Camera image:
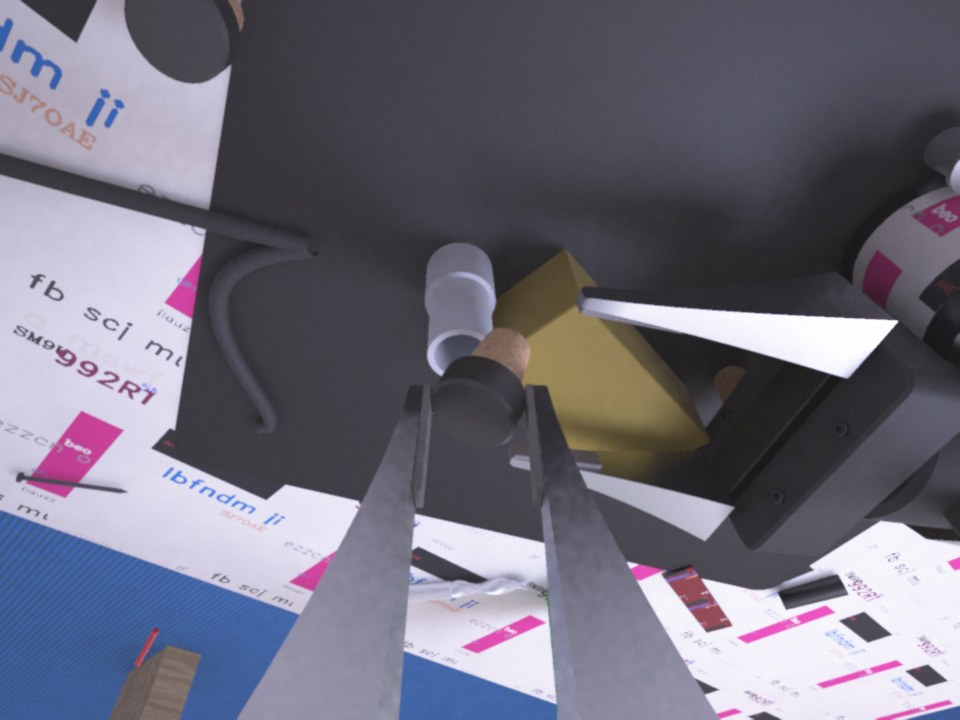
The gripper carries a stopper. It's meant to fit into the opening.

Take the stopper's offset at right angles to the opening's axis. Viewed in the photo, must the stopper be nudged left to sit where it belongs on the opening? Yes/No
Yes
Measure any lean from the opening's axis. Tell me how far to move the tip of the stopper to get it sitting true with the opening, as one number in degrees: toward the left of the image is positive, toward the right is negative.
22°
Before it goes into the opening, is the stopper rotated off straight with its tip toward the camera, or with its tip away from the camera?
It's rotated with its tip away from the camera.
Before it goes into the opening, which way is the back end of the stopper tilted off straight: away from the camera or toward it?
The back end is tilted 2° toward the camera.
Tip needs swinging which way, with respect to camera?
Toward the camera.
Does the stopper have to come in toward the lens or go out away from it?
out
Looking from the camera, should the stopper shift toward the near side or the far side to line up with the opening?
Far side
